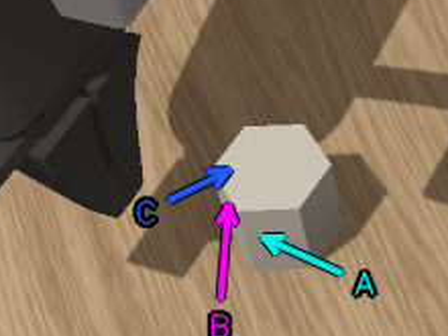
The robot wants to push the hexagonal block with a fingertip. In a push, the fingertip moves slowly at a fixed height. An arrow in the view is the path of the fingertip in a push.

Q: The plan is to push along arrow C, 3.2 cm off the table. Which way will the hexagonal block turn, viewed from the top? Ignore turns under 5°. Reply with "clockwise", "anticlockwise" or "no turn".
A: clockwise
